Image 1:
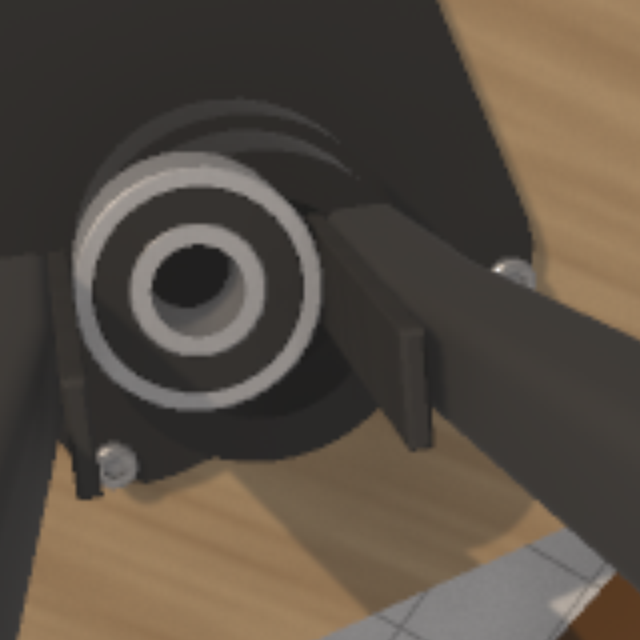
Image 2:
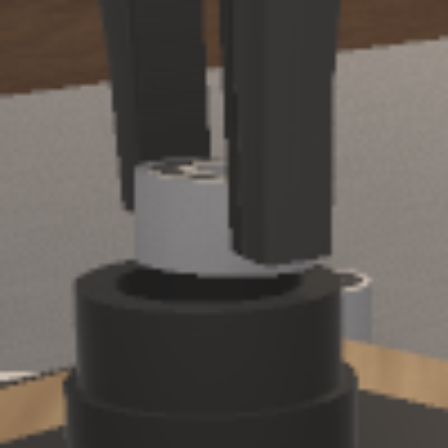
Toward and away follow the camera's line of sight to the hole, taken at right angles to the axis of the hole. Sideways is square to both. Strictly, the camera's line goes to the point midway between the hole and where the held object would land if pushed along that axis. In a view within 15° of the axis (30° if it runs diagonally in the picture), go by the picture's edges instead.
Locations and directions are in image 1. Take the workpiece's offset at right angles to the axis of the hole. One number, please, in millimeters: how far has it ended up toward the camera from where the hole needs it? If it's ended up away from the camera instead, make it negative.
+8.9 mm

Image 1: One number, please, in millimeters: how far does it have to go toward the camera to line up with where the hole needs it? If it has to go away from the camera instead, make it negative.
-8.9 mm

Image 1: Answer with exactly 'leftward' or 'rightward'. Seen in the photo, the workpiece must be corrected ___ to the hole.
rightward

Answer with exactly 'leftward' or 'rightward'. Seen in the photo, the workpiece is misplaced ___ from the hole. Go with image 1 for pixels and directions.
leftward

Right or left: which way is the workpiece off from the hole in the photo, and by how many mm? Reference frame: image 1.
Left, 5.1 mm

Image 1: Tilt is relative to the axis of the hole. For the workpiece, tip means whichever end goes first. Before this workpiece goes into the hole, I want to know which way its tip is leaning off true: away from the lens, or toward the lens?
Away from the lens

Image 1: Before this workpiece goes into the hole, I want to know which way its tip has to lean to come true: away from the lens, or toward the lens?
Toward the lens

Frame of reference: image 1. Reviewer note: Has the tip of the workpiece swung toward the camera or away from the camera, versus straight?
The tip has swung 3° away from the camera.
